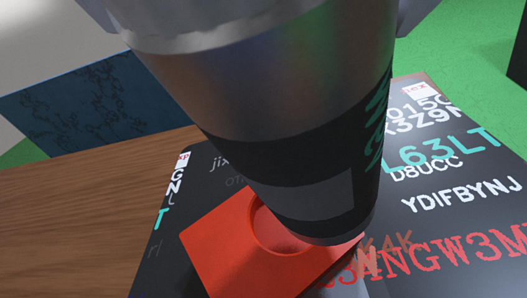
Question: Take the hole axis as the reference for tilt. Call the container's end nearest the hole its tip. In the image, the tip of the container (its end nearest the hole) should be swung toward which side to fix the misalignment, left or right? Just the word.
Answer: left

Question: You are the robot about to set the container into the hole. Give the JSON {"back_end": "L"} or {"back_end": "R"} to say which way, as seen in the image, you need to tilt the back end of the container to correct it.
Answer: {"back_end": "R"}

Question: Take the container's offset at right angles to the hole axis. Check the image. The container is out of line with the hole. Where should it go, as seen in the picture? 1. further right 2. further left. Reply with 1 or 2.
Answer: 2

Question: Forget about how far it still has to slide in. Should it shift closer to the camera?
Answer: No

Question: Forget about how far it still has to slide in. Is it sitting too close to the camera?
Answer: Yes

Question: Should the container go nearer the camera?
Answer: No
